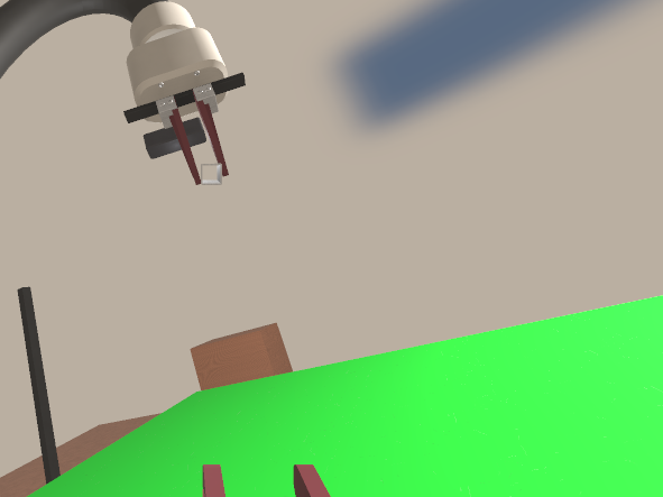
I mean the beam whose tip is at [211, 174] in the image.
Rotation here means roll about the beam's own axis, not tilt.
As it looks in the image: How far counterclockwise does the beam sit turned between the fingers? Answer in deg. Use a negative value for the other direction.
-17.0
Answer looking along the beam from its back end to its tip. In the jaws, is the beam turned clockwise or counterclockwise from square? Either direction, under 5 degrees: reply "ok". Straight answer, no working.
Counterclockwise
